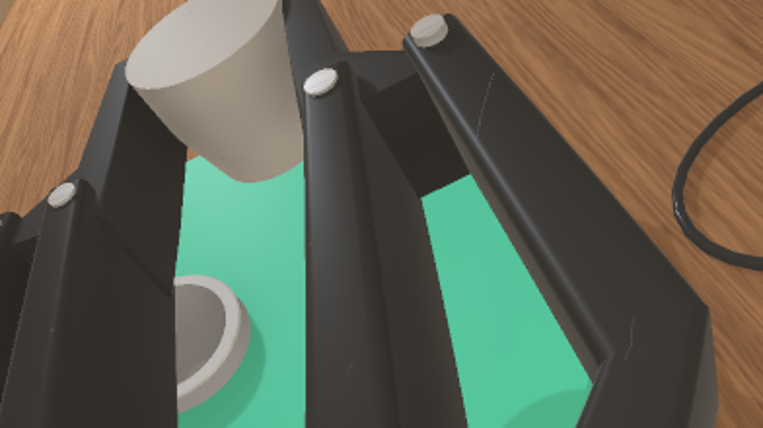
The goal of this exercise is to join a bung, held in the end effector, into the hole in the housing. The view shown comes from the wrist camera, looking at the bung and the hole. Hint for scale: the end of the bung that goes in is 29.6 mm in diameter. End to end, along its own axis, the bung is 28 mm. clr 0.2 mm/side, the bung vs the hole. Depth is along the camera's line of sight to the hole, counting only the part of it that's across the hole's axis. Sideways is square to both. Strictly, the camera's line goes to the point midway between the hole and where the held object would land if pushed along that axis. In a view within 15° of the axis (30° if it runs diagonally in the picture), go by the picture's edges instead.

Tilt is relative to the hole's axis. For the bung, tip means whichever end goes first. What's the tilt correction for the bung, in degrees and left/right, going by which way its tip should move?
2° left
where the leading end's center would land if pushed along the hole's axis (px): (334, 232)
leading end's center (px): (274, 139)
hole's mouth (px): (163, 336)
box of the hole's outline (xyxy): [104, 284, 226, 393]
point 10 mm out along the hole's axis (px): (138, 311)
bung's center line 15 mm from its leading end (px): (236, 83)
